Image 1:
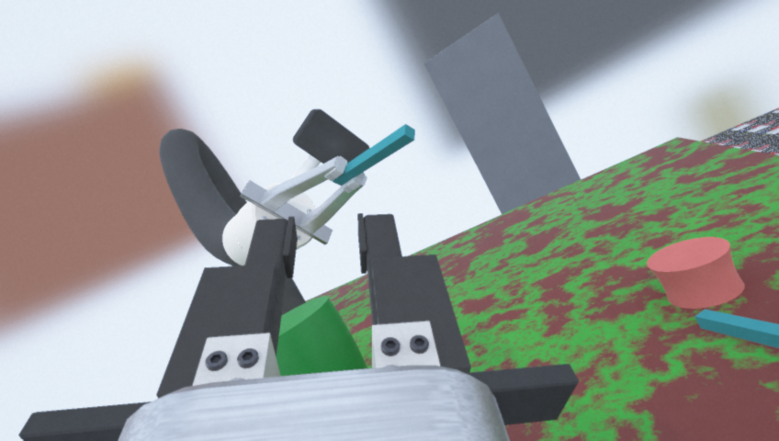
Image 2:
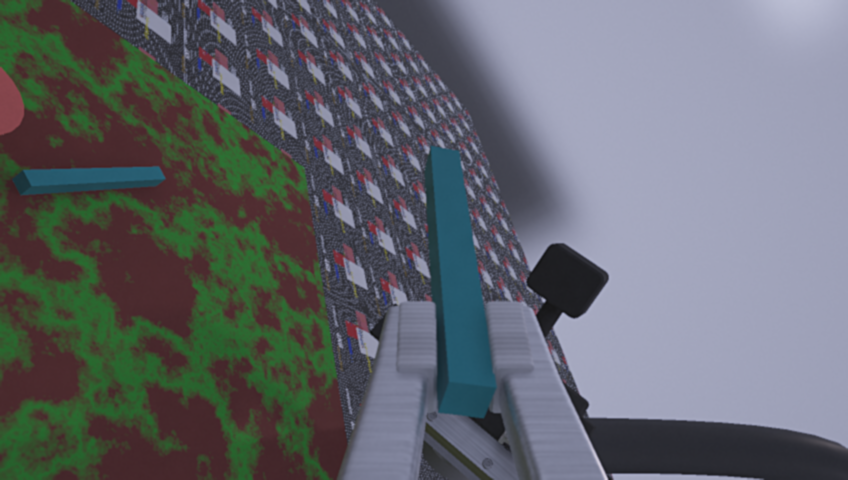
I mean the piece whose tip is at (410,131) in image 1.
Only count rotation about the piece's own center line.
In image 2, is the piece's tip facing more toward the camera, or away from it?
Away
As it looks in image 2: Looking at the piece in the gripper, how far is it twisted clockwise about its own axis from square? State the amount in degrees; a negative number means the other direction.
12
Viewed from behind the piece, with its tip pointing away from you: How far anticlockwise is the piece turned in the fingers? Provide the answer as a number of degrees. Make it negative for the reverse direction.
-12
